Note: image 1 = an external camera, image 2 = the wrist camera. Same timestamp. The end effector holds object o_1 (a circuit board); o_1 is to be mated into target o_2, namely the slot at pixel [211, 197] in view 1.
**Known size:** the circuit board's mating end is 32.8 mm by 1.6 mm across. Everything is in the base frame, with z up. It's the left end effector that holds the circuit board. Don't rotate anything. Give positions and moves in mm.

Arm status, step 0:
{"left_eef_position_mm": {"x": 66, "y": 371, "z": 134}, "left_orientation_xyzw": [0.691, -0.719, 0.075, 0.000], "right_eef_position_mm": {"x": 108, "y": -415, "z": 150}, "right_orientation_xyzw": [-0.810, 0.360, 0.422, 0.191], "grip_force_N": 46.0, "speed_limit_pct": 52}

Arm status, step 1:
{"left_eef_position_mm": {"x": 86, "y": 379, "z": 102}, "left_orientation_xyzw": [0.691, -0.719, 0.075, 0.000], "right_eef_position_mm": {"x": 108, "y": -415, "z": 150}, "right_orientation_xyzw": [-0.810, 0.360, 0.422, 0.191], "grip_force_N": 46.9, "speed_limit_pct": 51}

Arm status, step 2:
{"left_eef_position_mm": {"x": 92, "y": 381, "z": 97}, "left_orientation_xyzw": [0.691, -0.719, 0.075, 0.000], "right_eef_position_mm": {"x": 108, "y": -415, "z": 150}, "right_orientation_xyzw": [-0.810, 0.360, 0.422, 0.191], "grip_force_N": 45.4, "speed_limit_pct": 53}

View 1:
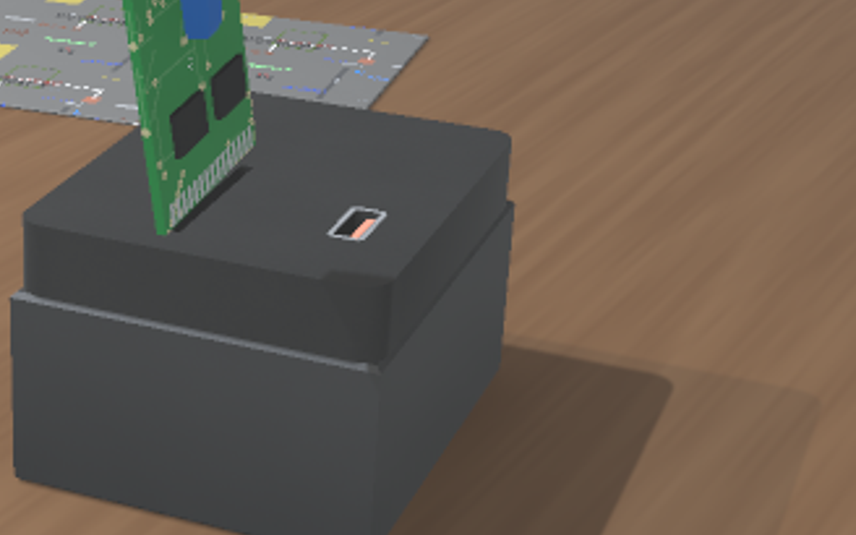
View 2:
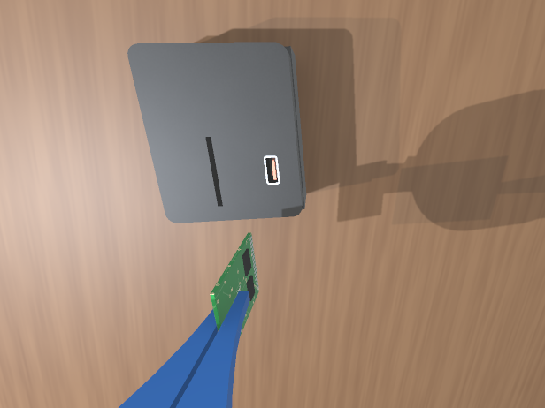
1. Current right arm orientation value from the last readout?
[-0.810, 0.360, 0.422, 0.191]
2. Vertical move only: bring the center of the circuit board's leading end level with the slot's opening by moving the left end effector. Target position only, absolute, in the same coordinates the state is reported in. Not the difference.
{"x": 92, "y": 381, "z": 77}
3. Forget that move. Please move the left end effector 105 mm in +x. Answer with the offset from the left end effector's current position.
{"x": 105, "y": 0, "z": 0}
